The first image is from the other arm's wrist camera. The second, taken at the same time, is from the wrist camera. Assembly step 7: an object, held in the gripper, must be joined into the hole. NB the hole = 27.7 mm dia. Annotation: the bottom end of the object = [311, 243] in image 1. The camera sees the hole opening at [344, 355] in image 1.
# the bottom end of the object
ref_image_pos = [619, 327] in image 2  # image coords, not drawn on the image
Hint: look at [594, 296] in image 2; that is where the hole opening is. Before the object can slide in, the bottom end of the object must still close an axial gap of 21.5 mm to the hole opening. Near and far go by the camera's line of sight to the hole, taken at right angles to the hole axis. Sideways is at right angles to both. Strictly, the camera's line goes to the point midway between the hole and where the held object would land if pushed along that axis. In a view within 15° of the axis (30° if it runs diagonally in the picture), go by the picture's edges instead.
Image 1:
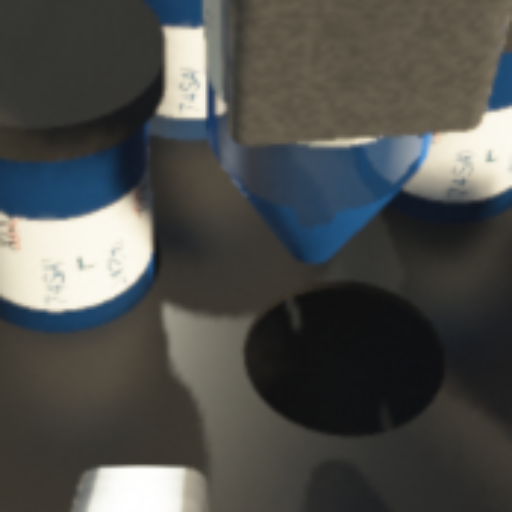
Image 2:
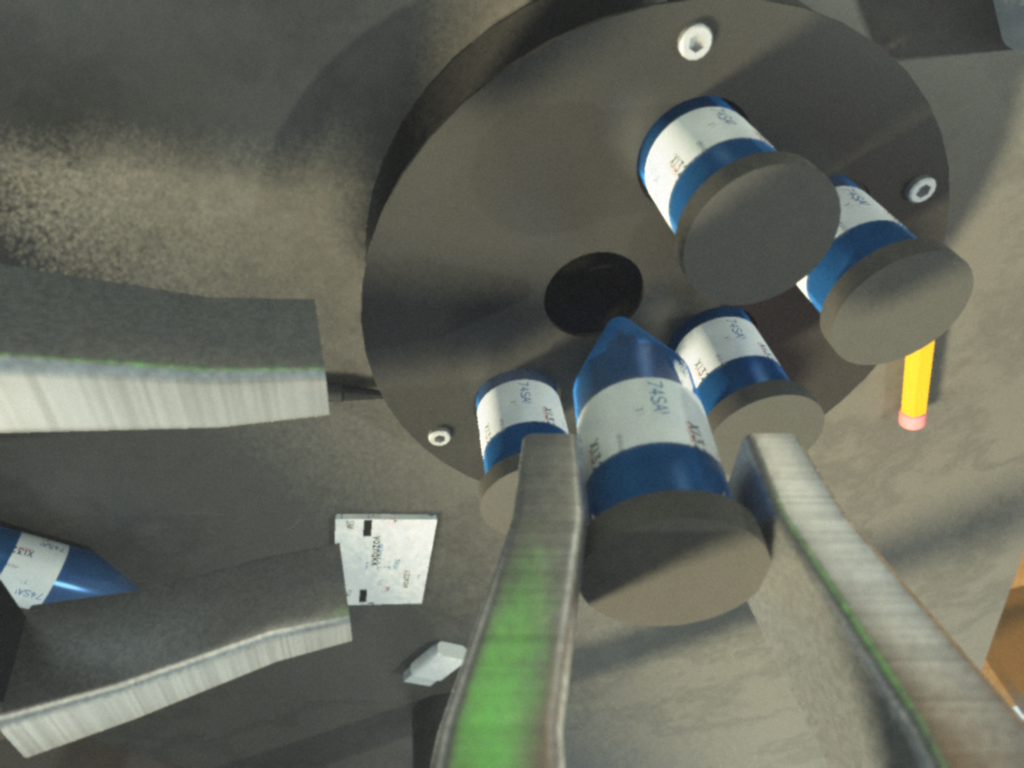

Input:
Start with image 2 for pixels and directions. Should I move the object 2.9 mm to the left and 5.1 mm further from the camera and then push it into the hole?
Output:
No. Swing the object's rear end 6 degrees to the right and 5 degrees further from the camera, pivoting on its leading end. Then make that move, and slide it straight in.

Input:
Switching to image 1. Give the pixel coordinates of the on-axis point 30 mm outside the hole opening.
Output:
[364, 196]

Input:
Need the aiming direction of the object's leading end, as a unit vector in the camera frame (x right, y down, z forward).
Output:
[-0.02, 0.53, 0.85]

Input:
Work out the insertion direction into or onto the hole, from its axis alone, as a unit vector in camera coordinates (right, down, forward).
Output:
[-0.04, 0.64, 0.77]

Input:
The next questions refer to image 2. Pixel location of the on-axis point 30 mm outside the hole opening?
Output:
[622, 369]

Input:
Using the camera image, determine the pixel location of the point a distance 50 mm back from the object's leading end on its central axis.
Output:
[653, 488]

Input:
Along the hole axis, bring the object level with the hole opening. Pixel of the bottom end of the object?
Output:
[598, 278]

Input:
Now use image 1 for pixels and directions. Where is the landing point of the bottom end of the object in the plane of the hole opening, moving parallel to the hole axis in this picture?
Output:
[301, 353]
